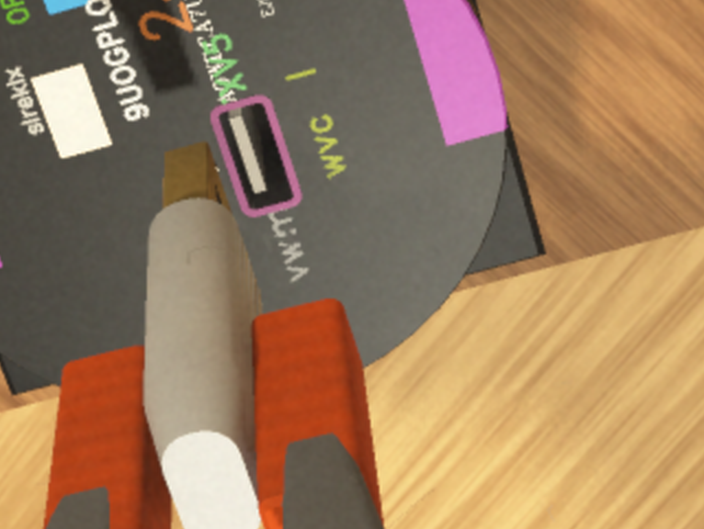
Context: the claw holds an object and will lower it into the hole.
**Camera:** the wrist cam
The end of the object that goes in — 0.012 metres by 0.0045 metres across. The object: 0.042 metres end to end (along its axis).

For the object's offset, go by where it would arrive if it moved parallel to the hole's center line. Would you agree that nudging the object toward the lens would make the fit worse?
Yes
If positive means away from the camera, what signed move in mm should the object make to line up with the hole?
+3.8 mm
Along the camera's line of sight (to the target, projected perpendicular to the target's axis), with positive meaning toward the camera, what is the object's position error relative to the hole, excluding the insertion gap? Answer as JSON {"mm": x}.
{"mm": 3.8}
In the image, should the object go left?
No
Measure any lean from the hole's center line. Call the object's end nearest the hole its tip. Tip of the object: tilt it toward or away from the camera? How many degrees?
Toward, 2°
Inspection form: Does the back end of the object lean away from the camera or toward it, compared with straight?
The back end leans 2° toward the camera.
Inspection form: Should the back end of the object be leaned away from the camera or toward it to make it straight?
The back end should be leaned 2° away from the camera.
